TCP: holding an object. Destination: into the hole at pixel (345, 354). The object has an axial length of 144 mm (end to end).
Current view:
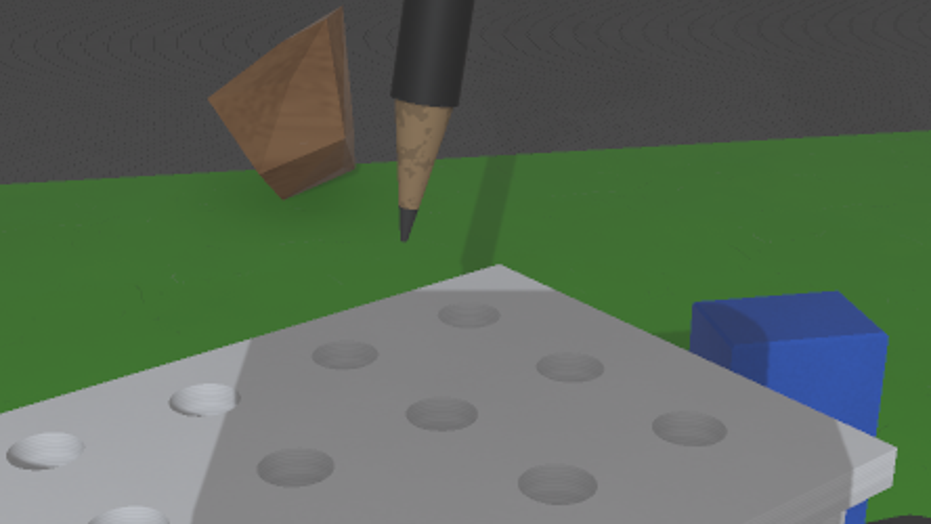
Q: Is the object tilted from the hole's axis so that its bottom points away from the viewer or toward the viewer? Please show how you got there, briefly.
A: If it were straight, the object would be seen about 69° from end-on
It's seen about 75° from end-on
Its rear end leans 75 - 69 = 6° away from the viewer, so its bottom points toward the viewer
Final answer: Toward
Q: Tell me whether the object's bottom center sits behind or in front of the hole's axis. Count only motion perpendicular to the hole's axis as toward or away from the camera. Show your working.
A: Bottom at (403, 241), hole at (345, 354)
Gap along the axis ≈ 22.1 mm
Pushed straight in, it lands at (405, 394)
Its miss has a component of 40.6 px toward the viewer
Scale that way ≈ 3.21 px/mm
Offset = 40.6 / 3.21 = 12.6 mm
Final answer: In front
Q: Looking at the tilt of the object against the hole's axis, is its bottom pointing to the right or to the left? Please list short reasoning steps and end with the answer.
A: Bottom at (403, 241)
20 mm back along its center line: (426, 87)
If it were straight, that would be at (401, 89)
The difference has a component of 25.0 px to the right
At about 8.05 px/mm, that's 25.0 / 8.05 = 3.1 mm
Its rear end leans asin(3.1 / 20) = 9° that way, so its bottom points to the left
Final answer: Left
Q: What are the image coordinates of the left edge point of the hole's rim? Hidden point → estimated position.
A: (311, 355)
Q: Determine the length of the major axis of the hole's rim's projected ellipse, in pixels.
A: 67 px
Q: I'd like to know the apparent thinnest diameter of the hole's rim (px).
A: 29 px
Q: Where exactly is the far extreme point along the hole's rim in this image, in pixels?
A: (345, 340)
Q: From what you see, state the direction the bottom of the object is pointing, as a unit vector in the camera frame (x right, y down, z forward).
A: [-0.15, 0.95, 0.28]
